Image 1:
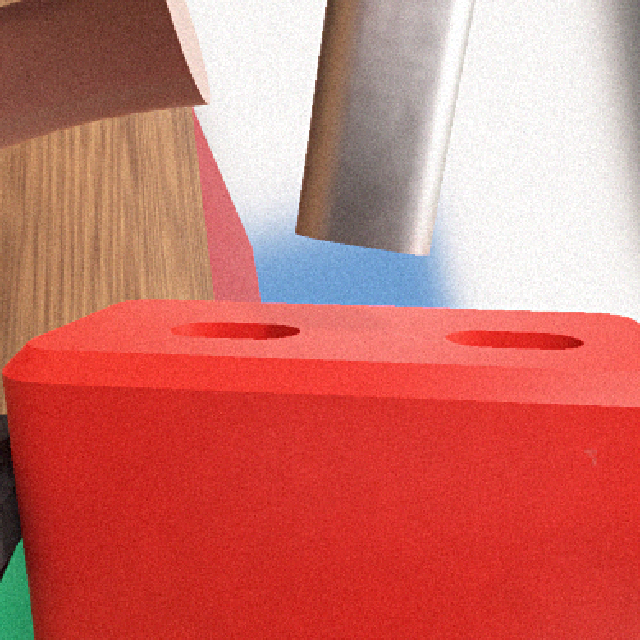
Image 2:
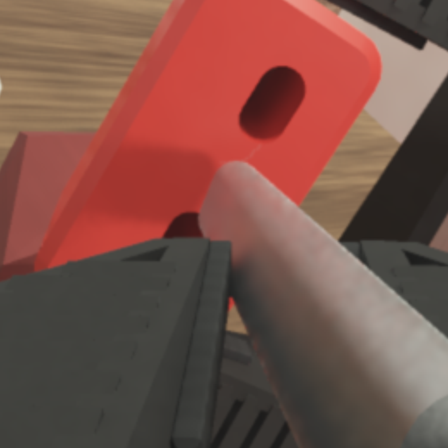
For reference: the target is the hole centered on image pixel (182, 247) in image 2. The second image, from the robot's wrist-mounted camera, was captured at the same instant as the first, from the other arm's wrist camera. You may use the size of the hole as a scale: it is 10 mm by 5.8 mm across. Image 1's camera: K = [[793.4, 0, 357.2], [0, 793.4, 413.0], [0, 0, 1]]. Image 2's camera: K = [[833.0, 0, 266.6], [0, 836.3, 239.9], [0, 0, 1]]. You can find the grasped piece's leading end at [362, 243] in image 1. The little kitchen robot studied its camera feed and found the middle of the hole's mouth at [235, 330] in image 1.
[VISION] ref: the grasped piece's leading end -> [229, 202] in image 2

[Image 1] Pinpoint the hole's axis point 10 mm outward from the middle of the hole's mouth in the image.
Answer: [230, 193]

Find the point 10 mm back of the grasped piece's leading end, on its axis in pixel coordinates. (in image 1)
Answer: [386, 95]

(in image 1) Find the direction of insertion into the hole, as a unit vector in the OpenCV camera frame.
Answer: [-0.01, 0.95, 0.30]

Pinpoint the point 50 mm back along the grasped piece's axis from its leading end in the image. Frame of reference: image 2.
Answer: [339, 354]

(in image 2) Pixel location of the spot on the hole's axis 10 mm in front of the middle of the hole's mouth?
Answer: [184, 278]

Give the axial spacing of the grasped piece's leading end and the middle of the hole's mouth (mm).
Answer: 6.7 mm

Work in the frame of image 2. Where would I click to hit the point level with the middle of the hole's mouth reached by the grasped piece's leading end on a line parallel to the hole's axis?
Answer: [225, 185]

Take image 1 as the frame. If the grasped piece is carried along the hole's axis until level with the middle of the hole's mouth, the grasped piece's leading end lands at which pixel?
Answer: [361, 335]

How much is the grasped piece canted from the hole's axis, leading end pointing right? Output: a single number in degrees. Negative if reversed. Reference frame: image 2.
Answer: -4

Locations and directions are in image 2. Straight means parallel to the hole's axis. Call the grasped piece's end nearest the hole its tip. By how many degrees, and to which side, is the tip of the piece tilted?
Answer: 4° to the left

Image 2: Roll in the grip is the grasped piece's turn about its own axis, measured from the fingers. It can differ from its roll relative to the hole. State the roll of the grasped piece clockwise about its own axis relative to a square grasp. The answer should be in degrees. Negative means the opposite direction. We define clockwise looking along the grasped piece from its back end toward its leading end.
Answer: +22

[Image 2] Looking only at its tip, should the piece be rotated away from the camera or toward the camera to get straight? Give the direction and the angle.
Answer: Toward the camera, 7°

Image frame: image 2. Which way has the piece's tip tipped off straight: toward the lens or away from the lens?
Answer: Away from the lens, by 7°.

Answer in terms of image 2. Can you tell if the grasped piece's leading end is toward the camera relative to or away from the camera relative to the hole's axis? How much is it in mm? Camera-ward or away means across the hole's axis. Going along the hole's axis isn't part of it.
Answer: Toward, 7.3 mm

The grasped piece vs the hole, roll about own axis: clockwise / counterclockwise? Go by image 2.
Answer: Counterclockwise

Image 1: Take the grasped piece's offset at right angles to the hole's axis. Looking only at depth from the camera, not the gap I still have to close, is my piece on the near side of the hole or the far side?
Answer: It's on the near side.

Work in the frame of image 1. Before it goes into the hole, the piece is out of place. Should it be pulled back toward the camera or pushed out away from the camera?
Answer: Pushed out
